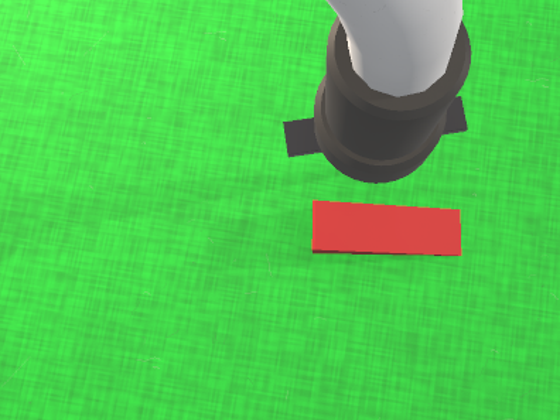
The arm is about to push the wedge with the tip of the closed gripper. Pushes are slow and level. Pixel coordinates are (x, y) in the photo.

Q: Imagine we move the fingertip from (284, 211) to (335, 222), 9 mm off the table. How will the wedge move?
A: It slides along with almost no turn.

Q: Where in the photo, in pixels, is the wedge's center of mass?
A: (366, 229)

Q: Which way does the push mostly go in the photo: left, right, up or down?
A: right
